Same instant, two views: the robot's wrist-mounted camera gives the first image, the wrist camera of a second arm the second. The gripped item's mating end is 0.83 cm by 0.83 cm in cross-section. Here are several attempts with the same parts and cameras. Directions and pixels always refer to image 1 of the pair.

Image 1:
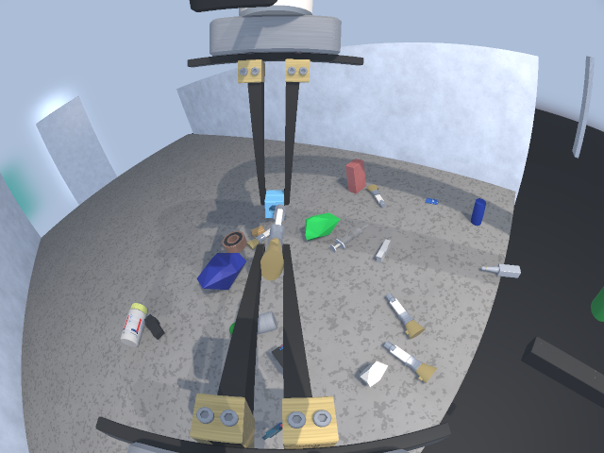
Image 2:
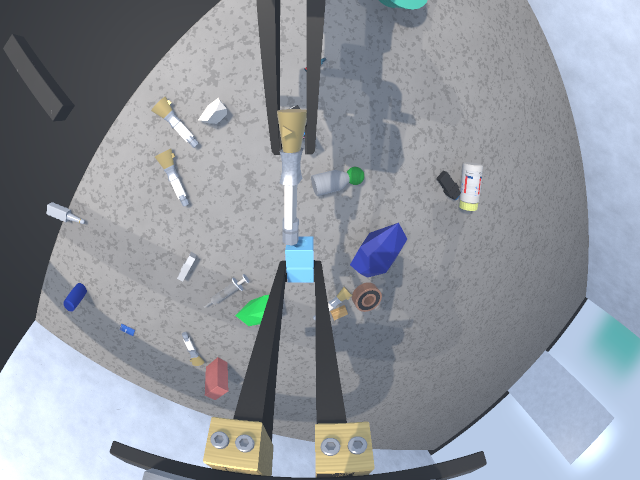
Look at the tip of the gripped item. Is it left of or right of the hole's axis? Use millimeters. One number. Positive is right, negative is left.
5
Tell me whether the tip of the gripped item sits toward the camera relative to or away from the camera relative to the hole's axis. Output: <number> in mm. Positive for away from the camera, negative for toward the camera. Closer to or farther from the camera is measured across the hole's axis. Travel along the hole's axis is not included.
-3
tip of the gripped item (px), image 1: x=280, y=208
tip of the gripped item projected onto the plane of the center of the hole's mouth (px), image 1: x=280, y=207

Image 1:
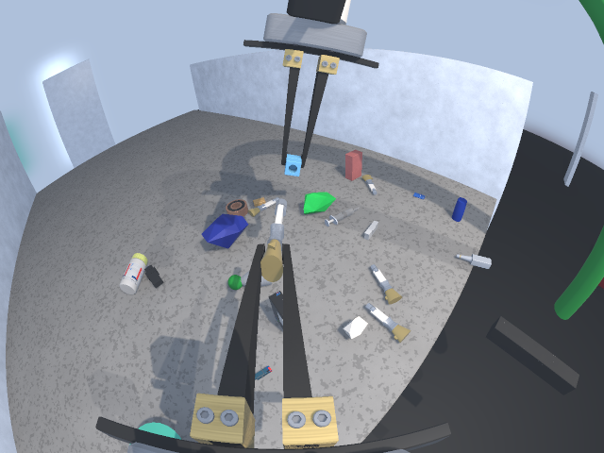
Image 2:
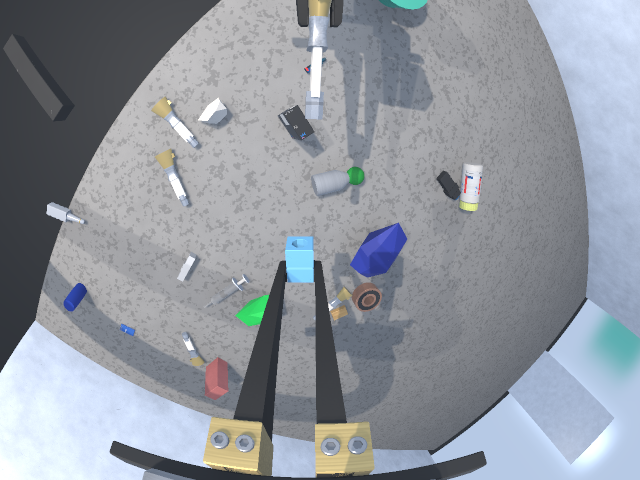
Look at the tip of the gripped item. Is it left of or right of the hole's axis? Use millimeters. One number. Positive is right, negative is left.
-8
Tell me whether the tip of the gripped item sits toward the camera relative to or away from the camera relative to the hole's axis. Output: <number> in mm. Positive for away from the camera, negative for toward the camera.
3
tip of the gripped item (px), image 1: x=281, y=203
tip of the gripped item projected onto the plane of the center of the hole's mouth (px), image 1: x=284, y=171

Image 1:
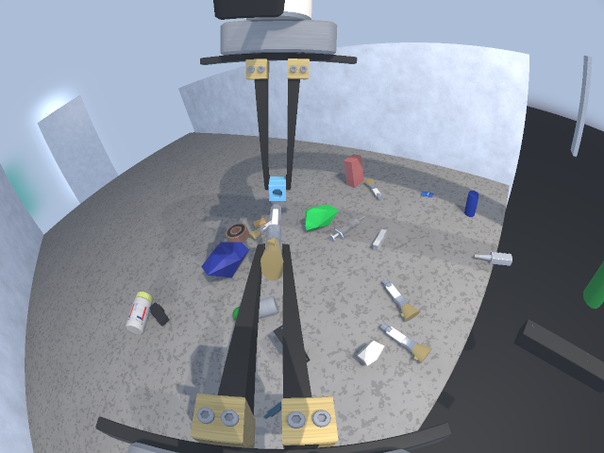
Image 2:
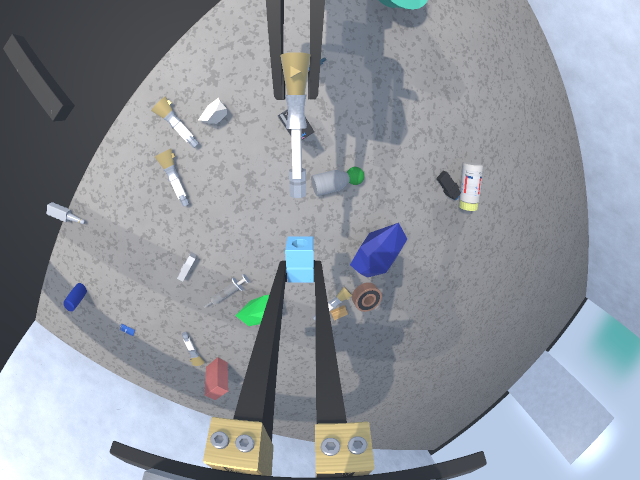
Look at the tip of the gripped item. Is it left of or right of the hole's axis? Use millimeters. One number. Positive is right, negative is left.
0
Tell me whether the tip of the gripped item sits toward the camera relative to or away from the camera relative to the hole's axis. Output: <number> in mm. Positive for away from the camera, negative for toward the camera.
0
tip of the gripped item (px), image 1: x=276, y=208
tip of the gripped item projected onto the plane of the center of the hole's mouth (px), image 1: x=277, y=193

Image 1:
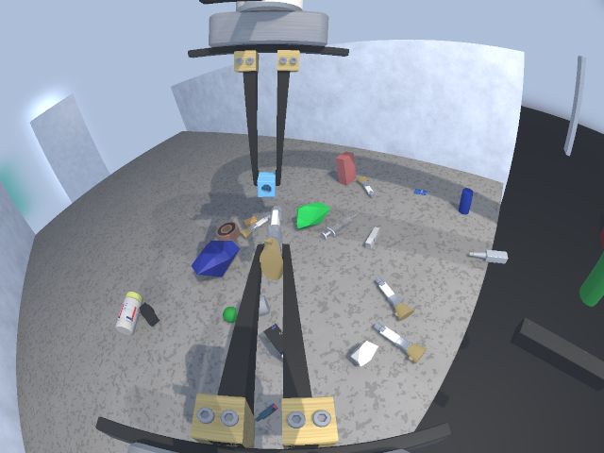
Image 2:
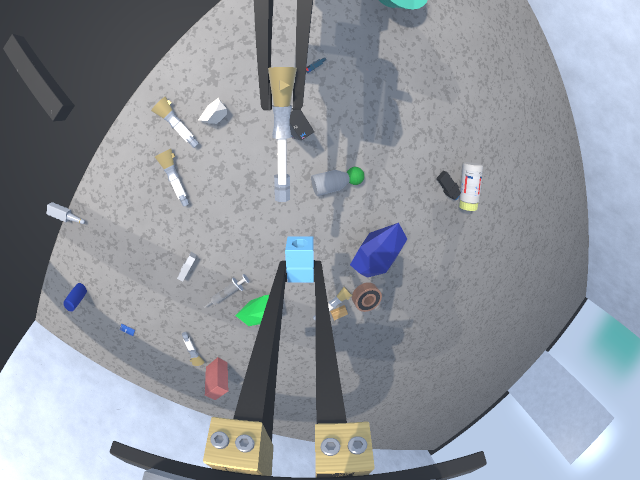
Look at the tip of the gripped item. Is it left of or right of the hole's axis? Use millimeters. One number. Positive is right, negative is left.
10
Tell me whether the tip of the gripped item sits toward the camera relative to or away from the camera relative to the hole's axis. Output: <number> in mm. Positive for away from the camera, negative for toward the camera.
7
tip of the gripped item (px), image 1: x=276, y=210
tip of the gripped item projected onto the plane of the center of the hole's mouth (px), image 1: x=277, y=197

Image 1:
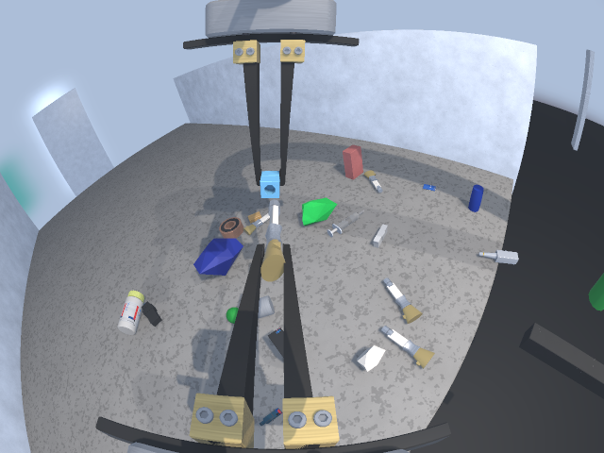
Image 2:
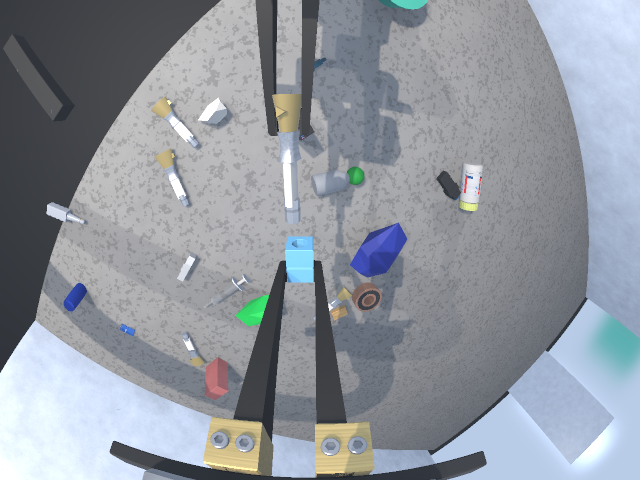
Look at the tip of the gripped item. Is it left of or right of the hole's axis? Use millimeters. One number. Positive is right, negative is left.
5
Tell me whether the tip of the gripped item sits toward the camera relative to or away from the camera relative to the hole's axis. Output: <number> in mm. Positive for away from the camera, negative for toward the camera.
7
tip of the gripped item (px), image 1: x=274, y=203
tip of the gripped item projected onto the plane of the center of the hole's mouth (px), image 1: x=274, y=197

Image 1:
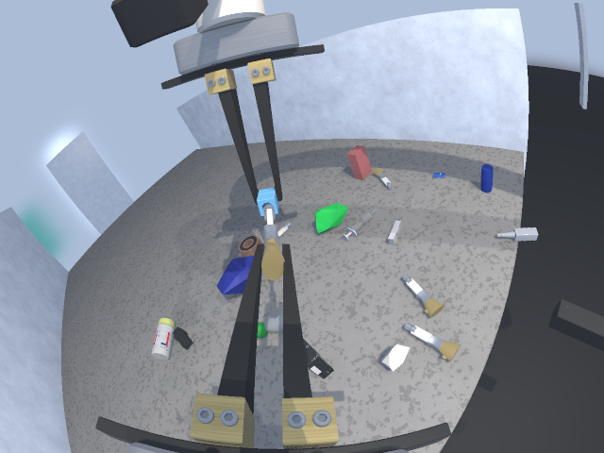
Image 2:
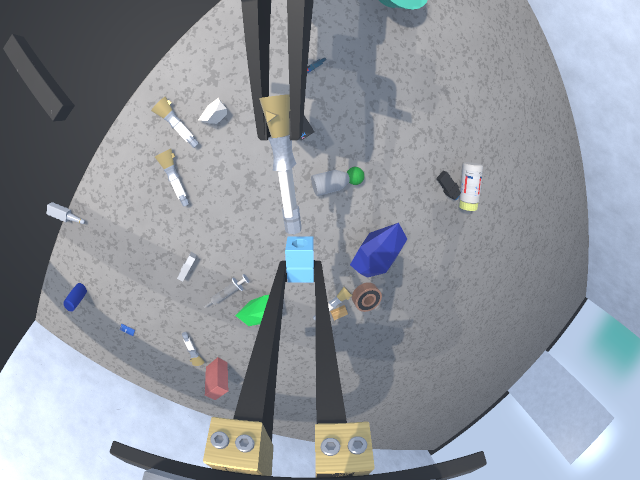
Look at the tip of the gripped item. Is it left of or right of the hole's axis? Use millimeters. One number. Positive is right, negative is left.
1
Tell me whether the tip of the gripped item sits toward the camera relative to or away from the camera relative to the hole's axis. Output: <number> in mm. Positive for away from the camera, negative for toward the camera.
-5
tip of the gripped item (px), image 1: x=268, y=208
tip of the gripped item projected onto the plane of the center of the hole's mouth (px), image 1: x=269, y=202
